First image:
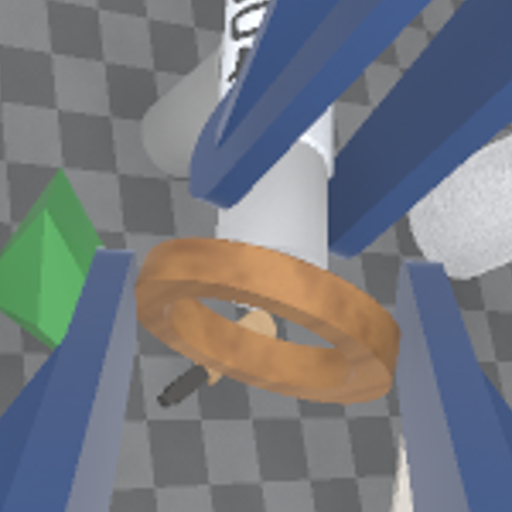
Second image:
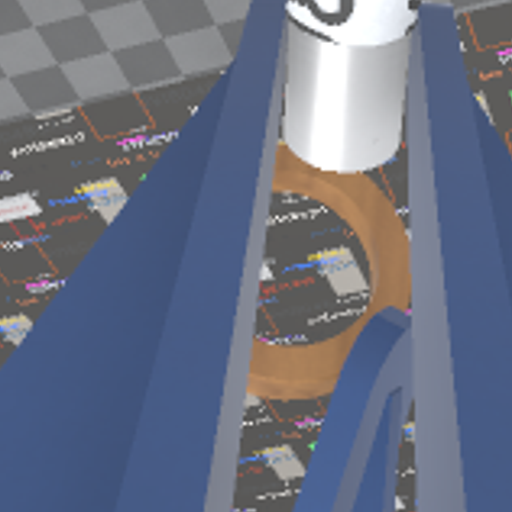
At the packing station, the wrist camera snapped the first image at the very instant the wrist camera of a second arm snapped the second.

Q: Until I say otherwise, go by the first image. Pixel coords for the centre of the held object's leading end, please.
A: [272, 303]
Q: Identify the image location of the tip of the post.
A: [270, 279]
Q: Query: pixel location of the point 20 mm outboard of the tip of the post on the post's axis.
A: [266, 418]
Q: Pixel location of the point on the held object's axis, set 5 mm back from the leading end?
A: [258, 342]
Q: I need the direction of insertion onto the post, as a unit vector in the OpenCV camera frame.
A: [0.06, -0.76, 0.65]
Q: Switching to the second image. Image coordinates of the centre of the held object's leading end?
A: [287, 254]
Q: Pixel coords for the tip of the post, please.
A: [341, 133]
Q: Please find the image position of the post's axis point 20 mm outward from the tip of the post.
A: [332, 254]
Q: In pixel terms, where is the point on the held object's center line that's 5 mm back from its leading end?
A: [281, 272]
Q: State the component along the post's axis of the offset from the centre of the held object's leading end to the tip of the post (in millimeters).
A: 11
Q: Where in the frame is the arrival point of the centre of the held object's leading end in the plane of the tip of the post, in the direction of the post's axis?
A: [291, 181]
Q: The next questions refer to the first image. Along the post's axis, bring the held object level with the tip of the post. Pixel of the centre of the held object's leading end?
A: [274, 225]
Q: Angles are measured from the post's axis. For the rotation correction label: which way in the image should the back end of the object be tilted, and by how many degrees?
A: Right, 16.2°
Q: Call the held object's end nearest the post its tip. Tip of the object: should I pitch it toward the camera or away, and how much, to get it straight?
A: Away, 13.6°
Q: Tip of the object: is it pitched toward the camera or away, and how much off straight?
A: Toward, 13.6°
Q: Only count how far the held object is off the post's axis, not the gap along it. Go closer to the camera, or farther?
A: Farther.
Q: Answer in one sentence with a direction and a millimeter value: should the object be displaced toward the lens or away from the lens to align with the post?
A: It should be displaced 11 mm away from the lens.
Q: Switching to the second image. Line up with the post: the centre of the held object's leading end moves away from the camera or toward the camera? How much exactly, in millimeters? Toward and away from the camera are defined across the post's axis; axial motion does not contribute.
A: 10 mm away
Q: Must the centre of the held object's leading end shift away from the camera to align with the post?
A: Yes
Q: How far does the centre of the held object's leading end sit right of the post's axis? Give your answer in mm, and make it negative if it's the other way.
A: -6
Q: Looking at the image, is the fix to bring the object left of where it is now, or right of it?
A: The fix is to bring it right.
